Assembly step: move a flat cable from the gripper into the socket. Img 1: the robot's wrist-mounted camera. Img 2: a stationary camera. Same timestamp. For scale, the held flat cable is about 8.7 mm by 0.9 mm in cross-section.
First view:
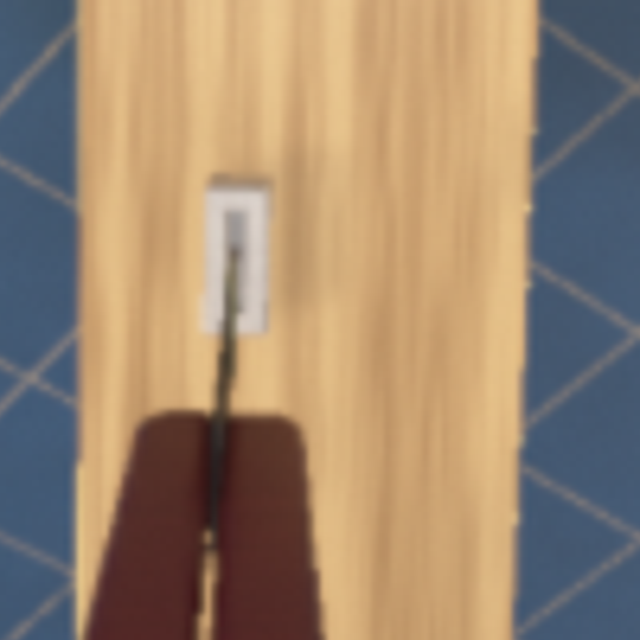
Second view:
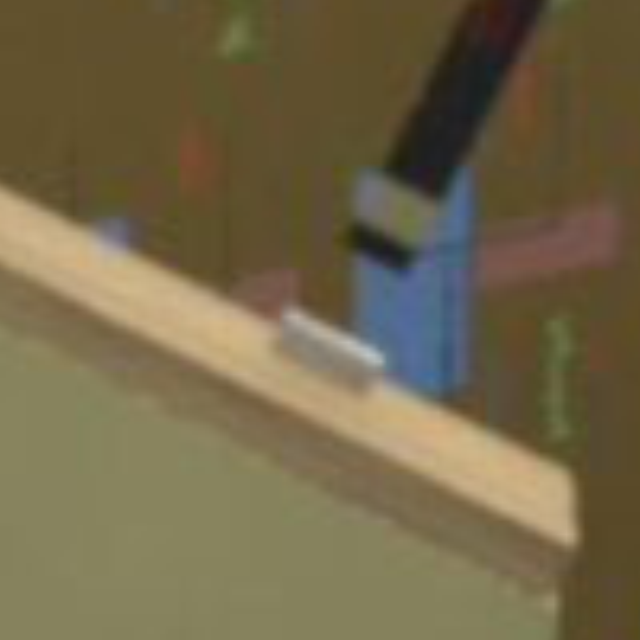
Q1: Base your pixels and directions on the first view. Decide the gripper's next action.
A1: It's lined up and straight, so push it straight in.
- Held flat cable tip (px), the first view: [233, 298]
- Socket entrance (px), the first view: [236, 263]
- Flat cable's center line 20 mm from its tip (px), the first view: [225, 378]
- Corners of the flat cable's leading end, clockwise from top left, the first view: [228, 247], [239, 247], [237, 348], [226, 348]
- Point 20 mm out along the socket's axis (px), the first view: [229, 334]
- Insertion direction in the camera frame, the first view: [-0.01, -0.17, 0.99]
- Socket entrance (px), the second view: [334, 335]
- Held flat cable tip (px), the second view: [372, 261]
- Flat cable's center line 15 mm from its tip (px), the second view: [428, 154]
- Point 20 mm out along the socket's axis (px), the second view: [408, 193]
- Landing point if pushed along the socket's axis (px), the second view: [334, 335]
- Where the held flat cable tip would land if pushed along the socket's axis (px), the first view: [236, 263]

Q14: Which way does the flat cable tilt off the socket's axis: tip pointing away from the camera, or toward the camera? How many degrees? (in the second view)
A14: 0.0 degrees
